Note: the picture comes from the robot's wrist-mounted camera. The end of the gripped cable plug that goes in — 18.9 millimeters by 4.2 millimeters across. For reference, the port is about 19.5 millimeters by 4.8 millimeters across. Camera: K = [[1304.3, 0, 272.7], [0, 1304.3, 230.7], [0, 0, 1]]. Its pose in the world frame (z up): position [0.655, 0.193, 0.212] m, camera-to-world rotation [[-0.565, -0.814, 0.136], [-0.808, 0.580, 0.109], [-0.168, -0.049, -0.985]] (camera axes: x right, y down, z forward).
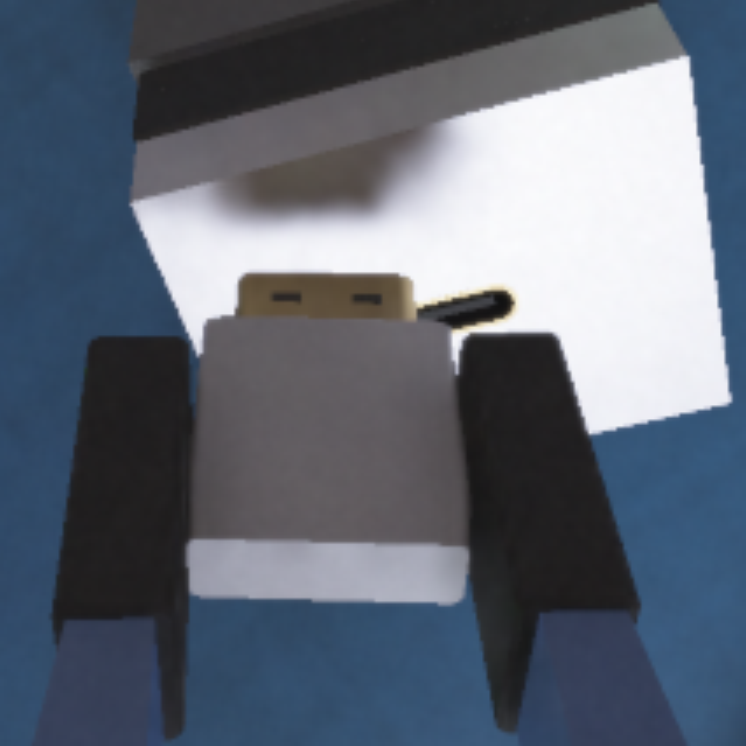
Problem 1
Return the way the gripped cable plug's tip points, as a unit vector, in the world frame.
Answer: [0.59, -0.29, -0.76]

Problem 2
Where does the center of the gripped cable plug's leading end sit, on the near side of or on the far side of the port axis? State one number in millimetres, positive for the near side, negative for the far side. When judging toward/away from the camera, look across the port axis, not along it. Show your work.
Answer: Tip at (325, 285), port at (431, 319)
Gap along the axis ≈ 7.8 mm
Pushed straight in, it lands at (321, 241)
Its miss has a component of 92.2 px to the near side
Scale that way ≈ 6.82 px/mm
Offset = 92.2 / 6.82 = 13.5 mm
Answer: +13.5

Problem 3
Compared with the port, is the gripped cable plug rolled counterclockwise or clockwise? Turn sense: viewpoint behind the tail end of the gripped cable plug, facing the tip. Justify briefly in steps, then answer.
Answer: Across its tip, its midline runs from (238, 283) to (413, 287)
Matched to the port, that would run from (242, 303) to (411, 267)
So it's rolled about 17° clockwise
Answer: clockwise

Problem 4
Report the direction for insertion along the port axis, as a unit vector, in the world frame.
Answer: [0.61, -0.24, -0.76]

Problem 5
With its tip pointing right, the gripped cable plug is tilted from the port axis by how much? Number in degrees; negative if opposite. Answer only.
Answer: +3

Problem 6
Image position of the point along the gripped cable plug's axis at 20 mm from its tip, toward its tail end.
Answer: (326, 421)

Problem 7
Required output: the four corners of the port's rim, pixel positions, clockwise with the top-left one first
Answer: (346, 323), (509, 284), (516, 315), (356, 353)

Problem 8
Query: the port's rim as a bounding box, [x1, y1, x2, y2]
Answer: [346, 284, 516, 353]

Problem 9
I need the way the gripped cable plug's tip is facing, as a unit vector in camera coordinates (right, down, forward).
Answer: [0.03, -0.61, 0.79]

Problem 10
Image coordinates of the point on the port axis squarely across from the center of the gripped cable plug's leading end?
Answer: (440, 365)

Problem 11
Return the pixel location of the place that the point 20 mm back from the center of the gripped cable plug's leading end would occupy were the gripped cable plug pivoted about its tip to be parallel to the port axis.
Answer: (337, 419)
